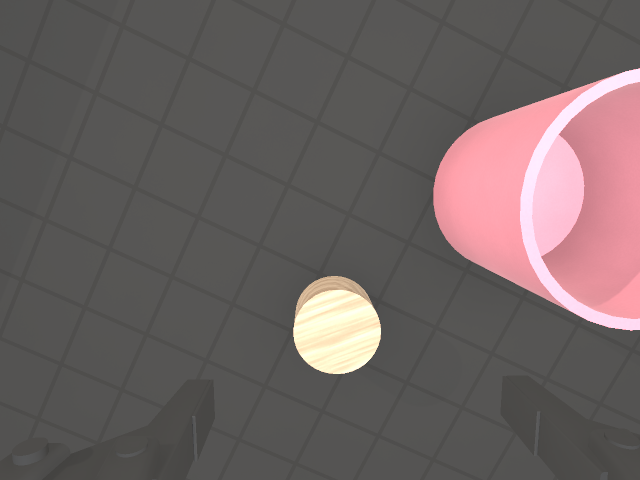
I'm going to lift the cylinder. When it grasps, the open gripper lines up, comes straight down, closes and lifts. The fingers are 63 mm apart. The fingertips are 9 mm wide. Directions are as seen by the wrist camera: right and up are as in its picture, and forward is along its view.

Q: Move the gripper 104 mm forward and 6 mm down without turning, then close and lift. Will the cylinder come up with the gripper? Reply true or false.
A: true

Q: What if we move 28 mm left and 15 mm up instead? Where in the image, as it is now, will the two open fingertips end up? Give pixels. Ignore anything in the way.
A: (83, 327) and (372, 324)

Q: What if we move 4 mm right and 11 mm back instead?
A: (223, 420) and (548, 415)
